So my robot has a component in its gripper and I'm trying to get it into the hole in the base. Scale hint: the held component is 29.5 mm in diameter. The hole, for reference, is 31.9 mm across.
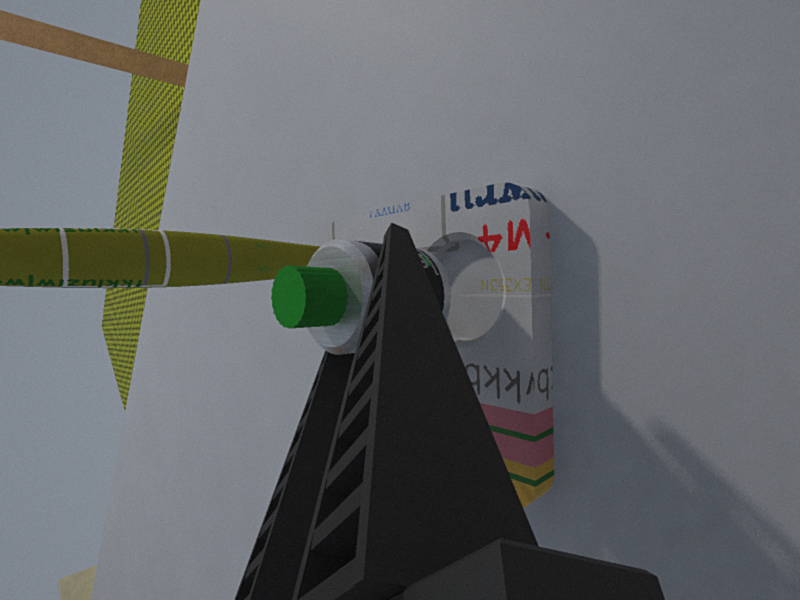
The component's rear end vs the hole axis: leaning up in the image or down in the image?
up
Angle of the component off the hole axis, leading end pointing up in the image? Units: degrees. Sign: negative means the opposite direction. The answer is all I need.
-2
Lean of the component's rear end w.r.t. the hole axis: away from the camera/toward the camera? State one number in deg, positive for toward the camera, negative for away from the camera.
+3
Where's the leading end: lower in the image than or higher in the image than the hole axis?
lower
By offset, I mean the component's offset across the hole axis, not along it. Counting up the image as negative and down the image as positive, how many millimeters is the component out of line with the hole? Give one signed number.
+1.2 mm
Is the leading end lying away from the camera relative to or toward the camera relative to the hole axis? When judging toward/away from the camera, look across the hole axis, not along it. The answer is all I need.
away
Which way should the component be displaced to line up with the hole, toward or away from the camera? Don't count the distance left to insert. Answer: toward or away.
toward
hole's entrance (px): (456, 290)
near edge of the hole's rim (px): (499, 287)
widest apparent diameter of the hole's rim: 102 px
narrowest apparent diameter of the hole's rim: 79 px
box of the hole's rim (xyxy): [420, 238, 499, 341]
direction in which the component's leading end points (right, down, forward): [0.69, -0.01, 0.72]
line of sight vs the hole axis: 40°
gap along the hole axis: 10.9 mm
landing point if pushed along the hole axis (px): (440, 294)
